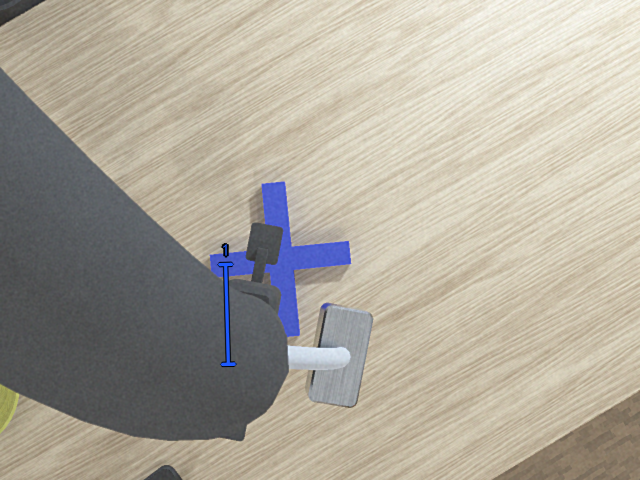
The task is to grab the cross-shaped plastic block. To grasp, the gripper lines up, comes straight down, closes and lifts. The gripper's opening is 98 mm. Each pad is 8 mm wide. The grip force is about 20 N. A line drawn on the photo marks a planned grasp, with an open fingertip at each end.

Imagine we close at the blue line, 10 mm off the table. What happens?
A finger hits the cross-shaped plastic block on the way in.
